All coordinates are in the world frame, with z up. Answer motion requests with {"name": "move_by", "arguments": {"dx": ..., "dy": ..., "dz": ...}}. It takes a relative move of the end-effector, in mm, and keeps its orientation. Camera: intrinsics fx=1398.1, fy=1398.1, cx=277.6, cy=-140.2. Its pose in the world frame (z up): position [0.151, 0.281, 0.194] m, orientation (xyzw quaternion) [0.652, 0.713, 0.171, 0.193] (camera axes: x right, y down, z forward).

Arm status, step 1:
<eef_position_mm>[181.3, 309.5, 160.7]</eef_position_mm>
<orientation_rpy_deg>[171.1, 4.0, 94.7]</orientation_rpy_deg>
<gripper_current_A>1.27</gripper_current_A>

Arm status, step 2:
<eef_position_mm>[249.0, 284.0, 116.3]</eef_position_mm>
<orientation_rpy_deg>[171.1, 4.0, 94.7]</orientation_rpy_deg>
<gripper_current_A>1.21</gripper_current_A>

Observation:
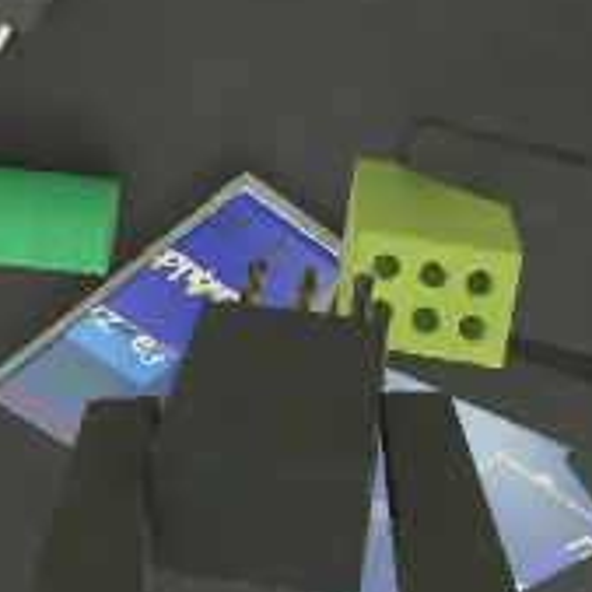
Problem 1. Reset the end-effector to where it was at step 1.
{"name": "move_by", "arguments": {"dx": -67.7, "dy": 25.5, "dz": 44.4}}

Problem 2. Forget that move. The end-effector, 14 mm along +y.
{"name": "move_by", "arguments": {"dx": 0.0, "dy": 14.0, "dz": 0.0}}
